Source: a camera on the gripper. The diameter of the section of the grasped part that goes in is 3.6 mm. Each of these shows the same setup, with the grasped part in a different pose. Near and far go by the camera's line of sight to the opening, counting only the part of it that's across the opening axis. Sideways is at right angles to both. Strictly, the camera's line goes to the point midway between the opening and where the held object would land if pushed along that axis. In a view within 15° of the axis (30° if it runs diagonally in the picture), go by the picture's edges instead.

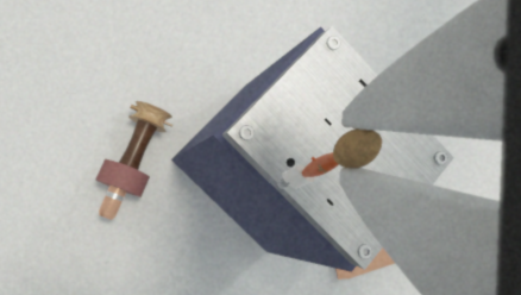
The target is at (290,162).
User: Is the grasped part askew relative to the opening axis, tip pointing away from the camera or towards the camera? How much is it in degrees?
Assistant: 1 degree away

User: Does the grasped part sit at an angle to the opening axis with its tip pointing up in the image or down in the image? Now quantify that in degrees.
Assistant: 9 degrees down
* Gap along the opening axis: 3.1 mm

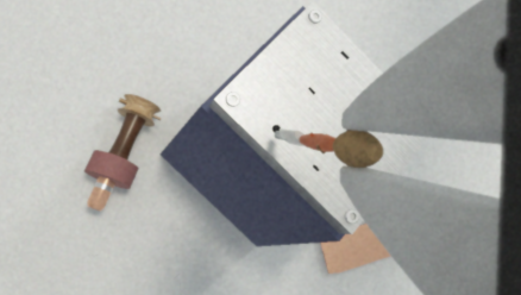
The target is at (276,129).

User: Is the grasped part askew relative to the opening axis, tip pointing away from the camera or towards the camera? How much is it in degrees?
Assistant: 5 degrees away

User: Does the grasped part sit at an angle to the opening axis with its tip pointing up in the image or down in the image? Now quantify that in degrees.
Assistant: 9 degrees up
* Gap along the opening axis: 8.6 mm

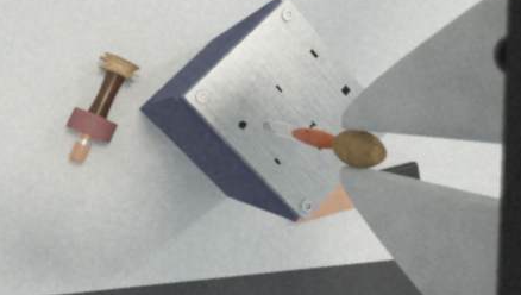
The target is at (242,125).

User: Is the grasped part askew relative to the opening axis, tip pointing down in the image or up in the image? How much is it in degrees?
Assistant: 2 degrees up

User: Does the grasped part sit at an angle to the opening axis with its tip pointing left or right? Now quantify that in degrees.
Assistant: 2 degrees left

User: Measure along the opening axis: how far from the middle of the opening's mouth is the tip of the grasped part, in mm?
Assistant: Unclear when looking along the axis: about 19 to 44 mm. A side view would help.

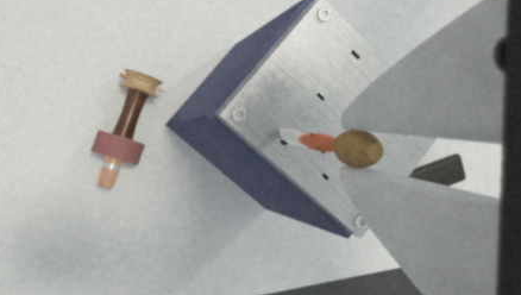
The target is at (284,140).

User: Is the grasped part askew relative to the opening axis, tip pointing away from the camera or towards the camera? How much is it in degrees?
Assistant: 0 degrees

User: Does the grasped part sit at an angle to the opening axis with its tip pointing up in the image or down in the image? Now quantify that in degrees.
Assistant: 1 degree down
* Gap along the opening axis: 1.9 mm

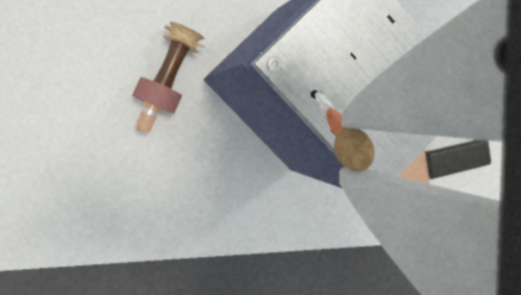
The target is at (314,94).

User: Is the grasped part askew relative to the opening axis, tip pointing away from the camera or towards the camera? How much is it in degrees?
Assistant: 8 degrees away

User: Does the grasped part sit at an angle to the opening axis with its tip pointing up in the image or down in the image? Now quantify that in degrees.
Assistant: 10 degrees up
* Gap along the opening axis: 12.4 mm

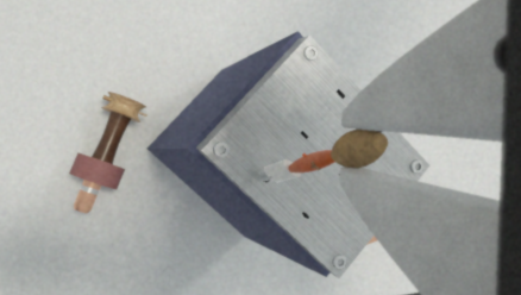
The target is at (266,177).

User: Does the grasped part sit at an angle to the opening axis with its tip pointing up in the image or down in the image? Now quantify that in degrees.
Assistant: 13 degrees down
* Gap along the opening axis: 4.6 mm
